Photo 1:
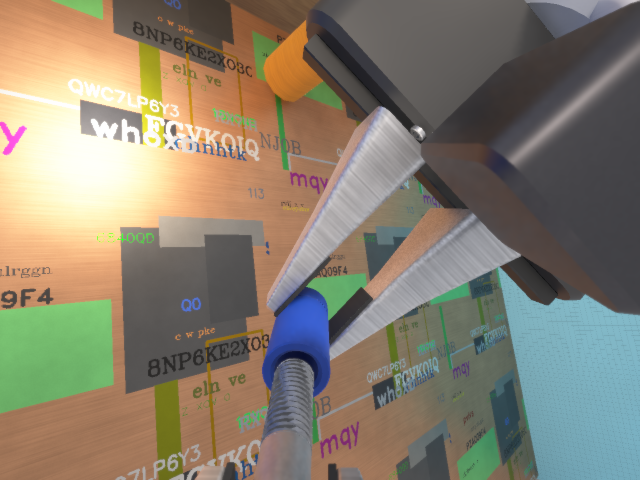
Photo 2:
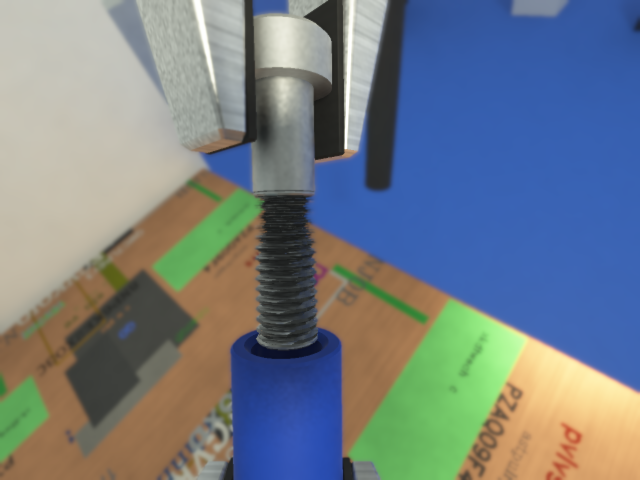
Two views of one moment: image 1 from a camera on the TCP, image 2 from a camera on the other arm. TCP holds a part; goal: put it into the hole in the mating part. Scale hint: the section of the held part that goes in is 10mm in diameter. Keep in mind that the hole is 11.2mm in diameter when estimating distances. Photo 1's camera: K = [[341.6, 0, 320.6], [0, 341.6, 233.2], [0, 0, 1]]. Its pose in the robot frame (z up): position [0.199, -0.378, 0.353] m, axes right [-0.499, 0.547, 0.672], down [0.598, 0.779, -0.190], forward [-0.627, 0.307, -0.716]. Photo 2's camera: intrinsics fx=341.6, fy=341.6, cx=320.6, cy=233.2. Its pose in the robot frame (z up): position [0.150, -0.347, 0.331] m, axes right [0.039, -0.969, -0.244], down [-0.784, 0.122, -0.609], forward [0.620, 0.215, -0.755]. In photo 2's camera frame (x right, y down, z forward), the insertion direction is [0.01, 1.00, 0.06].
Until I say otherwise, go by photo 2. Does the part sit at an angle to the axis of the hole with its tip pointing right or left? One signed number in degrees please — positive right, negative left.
0
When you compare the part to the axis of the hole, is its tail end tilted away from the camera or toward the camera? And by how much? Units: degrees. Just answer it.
0°
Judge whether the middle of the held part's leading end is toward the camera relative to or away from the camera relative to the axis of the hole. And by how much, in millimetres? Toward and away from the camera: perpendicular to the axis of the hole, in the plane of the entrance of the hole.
away, 0.5 mm
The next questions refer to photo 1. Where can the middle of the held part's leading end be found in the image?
(294, 374)
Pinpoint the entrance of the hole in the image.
(296, 372)
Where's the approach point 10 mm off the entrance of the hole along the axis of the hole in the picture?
(292, 400)
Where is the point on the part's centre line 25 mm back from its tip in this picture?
(284, 461)
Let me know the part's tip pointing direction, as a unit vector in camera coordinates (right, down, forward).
[-0.01, -0.23, 0.97]
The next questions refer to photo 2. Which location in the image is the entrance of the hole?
(286, 341)
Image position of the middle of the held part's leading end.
(287, 339)
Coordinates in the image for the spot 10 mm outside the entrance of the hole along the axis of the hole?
(285, 278)
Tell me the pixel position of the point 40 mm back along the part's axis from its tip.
(281, 82)
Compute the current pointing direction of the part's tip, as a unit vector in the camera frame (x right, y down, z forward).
[0.02, 1.00, 0.06]
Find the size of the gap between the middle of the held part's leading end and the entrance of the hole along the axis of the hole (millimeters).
0.2 mm
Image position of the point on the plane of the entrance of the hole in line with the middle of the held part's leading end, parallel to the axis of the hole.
(287, 340)
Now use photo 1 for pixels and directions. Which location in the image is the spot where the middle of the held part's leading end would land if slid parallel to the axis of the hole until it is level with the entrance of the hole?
(294, 374)
